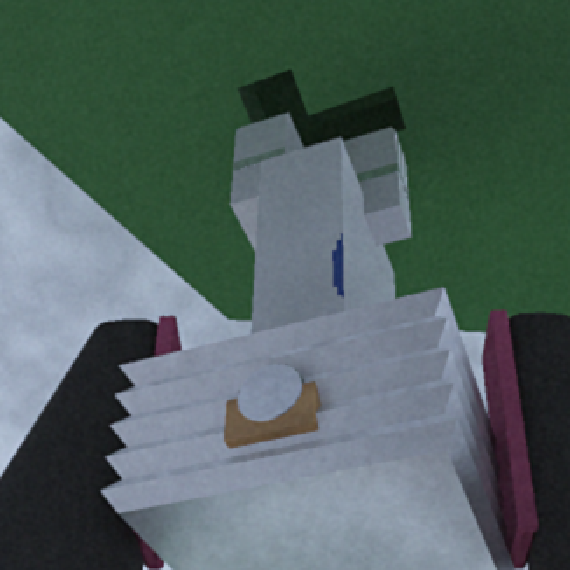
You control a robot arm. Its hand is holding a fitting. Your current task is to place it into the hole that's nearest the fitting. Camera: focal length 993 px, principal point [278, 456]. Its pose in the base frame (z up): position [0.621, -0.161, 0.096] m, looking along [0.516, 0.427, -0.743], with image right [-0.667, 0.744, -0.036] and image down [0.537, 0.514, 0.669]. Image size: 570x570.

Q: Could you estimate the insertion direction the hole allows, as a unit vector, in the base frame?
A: [0.00, 0.00, -1.00]
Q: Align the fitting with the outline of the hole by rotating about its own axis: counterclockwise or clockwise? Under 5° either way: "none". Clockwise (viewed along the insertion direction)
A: none
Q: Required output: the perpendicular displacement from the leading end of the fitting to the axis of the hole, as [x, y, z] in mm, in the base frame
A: [0.0, 0.0, 0.0]
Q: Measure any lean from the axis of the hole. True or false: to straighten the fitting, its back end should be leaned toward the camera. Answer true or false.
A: true
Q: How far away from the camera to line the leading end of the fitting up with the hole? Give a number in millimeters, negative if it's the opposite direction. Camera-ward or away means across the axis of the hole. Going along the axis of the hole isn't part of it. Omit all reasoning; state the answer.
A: 0.0
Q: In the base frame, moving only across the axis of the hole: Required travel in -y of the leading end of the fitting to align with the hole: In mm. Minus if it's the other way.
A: 0.0
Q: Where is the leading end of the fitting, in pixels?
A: [330, 162]
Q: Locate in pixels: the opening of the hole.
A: [330, 131]
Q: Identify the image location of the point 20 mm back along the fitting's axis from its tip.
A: [331, 302]
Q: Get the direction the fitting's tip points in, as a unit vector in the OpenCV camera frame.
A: [0.02, -0.82, 0.58]
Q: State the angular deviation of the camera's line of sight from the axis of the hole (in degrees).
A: 24
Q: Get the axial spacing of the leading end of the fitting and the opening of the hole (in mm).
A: 7.4
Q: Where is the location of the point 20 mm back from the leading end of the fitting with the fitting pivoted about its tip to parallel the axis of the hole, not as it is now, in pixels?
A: [331, 262]
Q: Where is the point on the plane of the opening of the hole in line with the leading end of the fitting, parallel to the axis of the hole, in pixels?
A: [330, 131]
